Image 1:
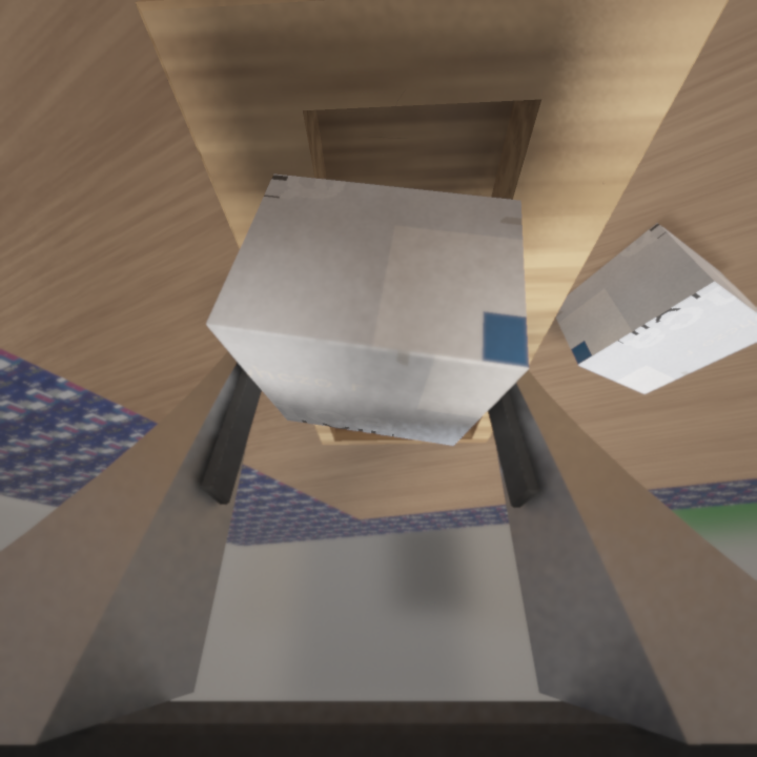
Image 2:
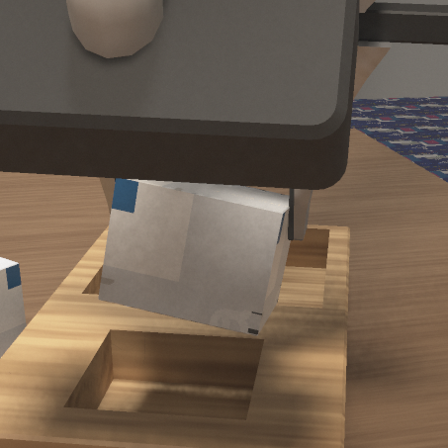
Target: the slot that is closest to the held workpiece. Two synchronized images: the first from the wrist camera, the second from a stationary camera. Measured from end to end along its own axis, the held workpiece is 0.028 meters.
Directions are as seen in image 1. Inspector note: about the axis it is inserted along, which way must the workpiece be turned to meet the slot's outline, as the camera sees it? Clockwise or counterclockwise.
counterclockwise
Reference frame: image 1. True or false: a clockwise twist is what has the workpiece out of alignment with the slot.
True
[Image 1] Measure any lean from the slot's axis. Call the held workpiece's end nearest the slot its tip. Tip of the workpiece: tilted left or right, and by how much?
Right by 10°
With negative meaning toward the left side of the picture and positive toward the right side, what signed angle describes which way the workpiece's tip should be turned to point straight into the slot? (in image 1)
-10°
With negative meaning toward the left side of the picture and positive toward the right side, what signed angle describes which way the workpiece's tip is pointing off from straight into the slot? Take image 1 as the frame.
+10°
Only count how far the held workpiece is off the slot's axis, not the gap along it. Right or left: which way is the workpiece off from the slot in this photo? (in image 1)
It's off to the left.
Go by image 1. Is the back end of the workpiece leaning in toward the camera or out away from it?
away
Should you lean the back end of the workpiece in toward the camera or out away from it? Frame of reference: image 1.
toward
